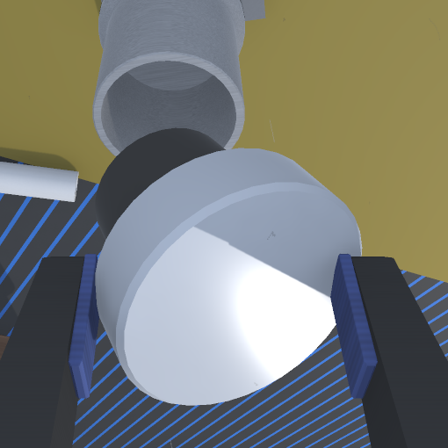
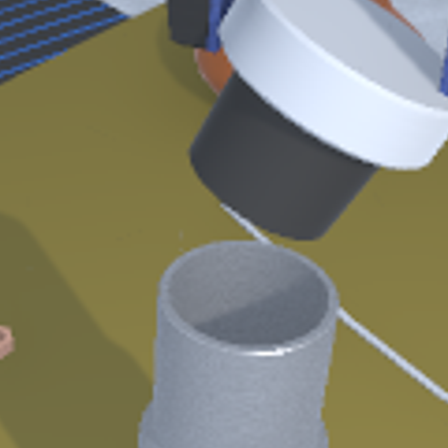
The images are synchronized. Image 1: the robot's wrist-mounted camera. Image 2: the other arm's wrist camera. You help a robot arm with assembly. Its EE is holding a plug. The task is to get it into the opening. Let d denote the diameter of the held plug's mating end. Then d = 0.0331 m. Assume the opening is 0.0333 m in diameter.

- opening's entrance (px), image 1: [168, 119]
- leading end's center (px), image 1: [165, 194]
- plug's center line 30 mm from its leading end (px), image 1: [229, 278]
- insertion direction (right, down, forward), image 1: [0.00, -0.68, 0.74]
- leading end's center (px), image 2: [259, 186]
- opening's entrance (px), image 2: [249, 293]
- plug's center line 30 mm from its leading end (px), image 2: [343, 66]
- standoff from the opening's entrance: 26.9 mm
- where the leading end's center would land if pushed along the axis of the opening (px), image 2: [248, 292]
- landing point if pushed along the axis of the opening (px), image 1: [168, 118]

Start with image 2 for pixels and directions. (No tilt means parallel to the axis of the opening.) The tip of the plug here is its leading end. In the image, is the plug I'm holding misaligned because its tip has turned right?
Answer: No

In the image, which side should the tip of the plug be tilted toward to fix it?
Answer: Right

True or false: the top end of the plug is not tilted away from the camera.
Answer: False

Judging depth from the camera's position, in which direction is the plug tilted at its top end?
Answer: Away from the camera's position
